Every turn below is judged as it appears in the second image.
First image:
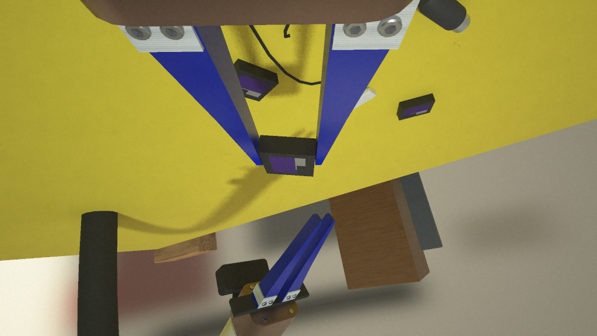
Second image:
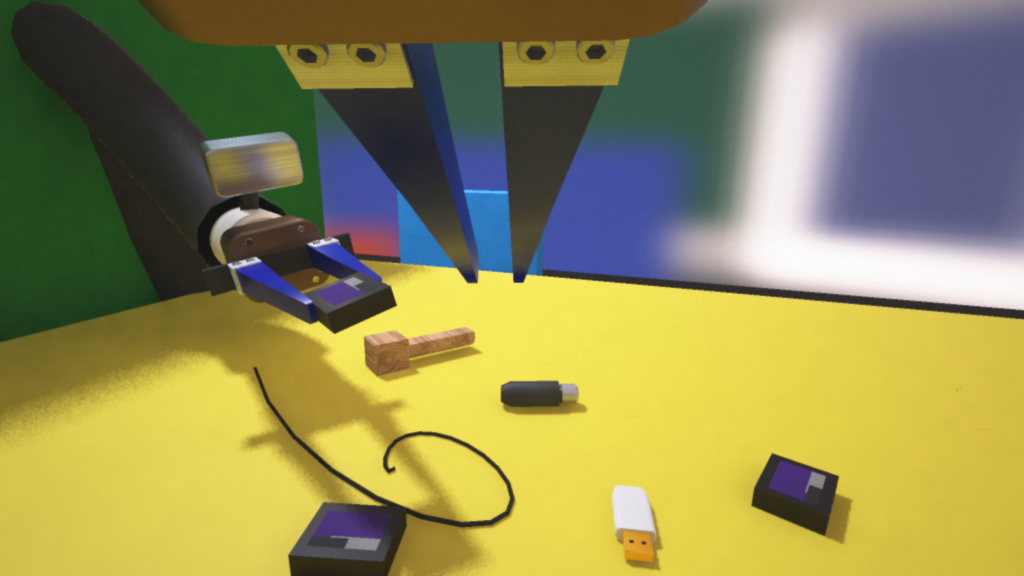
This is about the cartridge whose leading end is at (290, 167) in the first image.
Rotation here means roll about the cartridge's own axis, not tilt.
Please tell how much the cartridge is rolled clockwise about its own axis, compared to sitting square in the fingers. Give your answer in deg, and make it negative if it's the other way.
-4

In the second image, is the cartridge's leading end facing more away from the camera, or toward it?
toward
